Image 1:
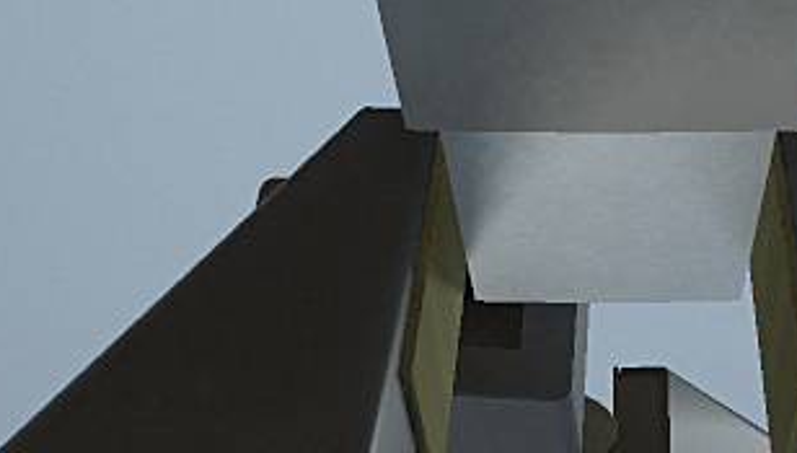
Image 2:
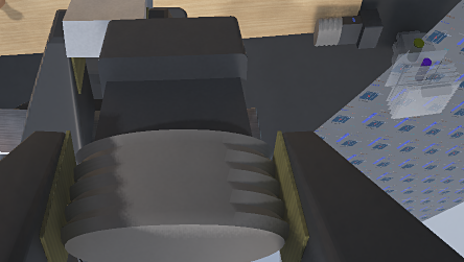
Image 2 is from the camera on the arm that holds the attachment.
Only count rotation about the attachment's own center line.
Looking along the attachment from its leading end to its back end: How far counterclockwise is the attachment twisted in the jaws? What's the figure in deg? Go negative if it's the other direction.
-2.3
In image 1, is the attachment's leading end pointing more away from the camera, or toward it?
Toward
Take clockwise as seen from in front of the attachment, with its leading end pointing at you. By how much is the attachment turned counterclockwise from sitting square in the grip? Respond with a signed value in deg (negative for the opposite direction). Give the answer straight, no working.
-2.3
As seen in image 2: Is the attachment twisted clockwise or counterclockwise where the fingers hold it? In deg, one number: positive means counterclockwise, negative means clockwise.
+2.3
